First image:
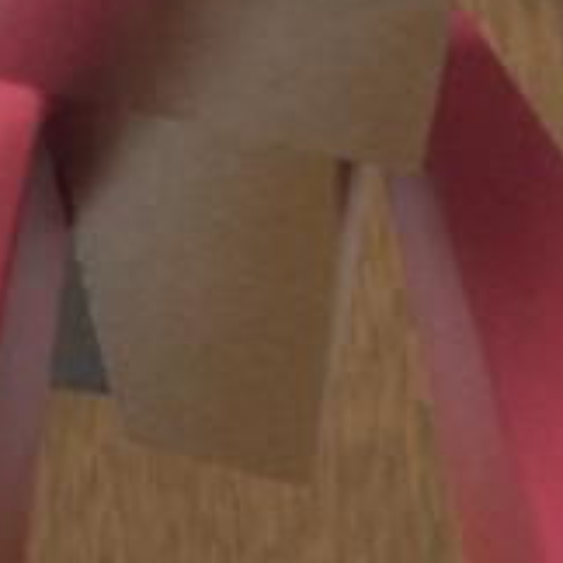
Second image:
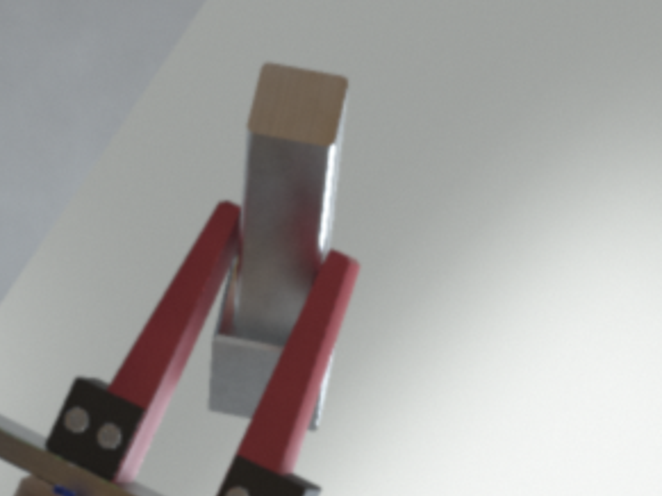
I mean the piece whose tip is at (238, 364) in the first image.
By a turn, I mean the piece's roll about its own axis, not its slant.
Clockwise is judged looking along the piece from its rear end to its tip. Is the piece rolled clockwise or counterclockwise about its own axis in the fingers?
Clockwise
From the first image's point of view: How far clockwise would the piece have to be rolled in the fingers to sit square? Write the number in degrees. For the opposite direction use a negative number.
-16.6
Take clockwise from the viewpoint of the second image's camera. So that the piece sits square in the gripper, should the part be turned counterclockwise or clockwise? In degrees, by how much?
Clockwise, 16.6°
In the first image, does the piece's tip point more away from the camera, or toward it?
Away
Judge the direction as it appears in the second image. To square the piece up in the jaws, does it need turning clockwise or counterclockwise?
Clockwise
